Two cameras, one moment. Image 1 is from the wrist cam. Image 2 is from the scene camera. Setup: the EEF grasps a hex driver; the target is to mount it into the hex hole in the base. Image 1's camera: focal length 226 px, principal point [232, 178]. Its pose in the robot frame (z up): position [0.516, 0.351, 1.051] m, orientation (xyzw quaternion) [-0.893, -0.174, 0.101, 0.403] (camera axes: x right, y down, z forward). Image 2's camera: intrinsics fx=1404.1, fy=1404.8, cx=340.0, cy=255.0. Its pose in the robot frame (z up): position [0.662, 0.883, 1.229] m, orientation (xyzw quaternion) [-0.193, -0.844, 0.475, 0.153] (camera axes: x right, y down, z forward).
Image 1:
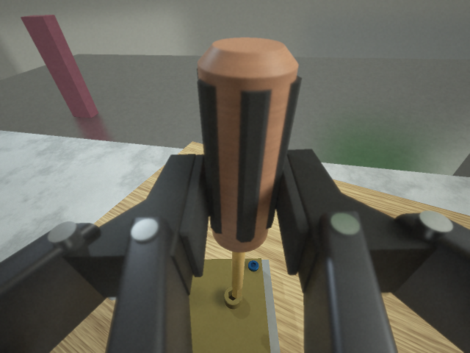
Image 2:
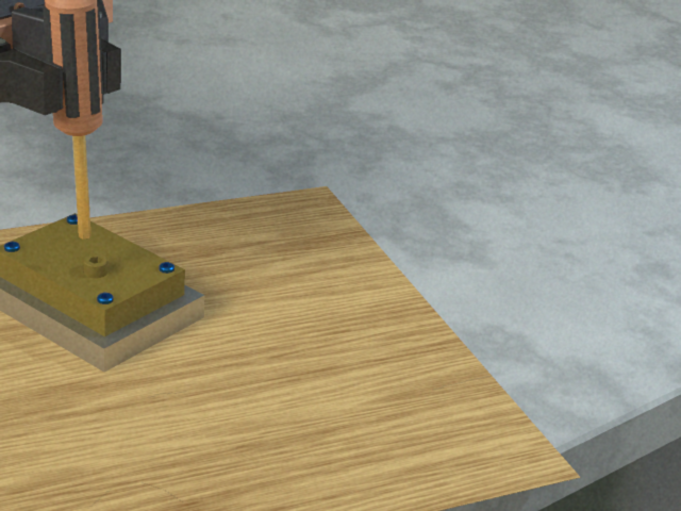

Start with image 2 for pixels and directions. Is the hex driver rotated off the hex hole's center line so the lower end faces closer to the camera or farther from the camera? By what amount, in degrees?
farther, 1.8 deg
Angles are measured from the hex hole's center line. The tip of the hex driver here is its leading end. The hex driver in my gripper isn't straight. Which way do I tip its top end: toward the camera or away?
Away from the camera.
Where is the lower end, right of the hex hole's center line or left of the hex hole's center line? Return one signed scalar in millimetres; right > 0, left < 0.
-4.3
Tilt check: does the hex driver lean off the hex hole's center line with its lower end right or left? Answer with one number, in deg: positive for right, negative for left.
2.0
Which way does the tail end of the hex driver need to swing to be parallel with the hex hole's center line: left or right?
right
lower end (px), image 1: [236, 293]
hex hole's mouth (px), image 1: [232, 294]
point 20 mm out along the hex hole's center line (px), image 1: [231, 277]
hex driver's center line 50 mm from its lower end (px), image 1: [239, 233]
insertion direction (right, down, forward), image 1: [0.04, 0.75, 0.65]
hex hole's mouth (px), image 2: [95, 260]
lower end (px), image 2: [84, 236]
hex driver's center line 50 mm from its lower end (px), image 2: [78, 129]
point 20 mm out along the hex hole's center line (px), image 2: [95, 218]
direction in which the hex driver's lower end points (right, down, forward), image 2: [-0.05, 0.84, 0.53]
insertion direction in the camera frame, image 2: [-0.08, 0.86, 0.50]
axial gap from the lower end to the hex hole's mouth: 10.7 mm
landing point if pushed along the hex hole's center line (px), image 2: [85, 258]
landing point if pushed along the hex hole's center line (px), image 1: [237, 302]
